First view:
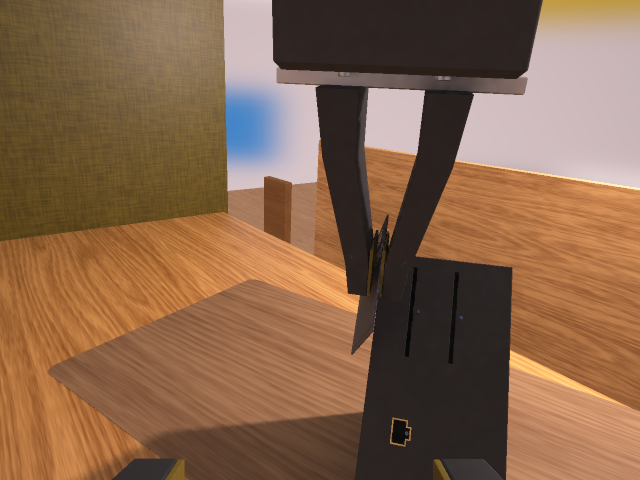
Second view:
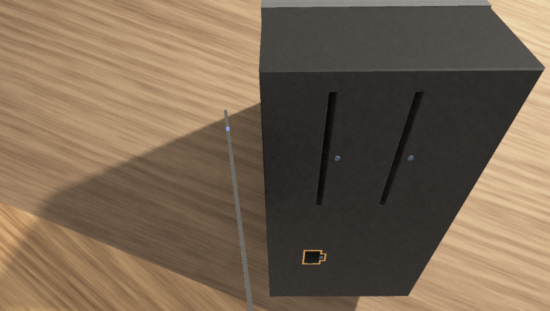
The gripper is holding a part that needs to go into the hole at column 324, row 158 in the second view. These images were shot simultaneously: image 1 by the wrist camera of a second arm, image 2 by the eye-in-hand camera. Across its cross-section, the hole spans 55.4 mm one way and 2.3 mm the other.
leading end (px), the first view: [358, 310]
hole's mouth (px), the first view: [411, 310]
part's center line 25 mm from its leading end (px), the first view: [363, 301]
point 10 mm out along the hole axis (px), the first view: [412, 307]
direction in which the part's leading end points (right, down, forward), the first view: [-0.03, 0.36, 0.93]
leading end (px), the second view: [232, 172]
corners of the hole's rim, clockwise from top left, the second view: [329, 93], [336, 93], [321, 205], [315, 205]
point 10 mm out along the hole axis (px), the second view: [327, 180]
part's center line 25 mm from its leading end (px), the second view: [239, 229]
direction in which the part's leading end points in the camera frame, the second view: [-0.17, -0.66, 0.73]
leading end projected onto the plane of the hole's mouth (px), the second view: [233, 168]
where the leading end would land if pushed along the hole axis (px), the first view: [358, 311]
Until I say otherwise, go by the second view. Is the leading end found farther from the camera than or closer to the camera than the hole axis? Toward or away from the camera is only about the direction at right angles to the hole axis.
farther
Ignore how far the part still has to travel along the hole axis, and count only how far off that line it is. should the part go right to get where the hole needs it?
yes
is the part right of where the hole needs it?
no
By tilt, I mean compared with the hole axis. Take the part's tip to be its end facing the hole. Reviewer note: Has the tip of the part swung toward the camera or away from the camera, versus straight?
The tip has swung 4° away from the camera.
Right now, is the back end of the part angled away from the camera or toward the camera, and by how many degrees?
Toward the camera, 4 degrees
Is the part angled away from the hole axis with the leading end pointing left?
yes
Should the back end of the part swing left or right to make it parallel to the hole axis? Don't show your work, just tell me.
left
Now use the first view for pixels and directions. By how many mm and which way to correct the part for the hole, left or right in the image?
32.5 mm right
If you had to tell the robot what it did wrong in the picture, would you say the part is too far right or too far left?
I'd say it's too far left.
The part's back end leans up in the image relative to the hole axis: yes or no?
yes
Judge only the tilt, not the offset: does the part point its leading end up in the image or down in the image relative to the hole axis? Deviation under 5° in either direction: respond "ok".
ok
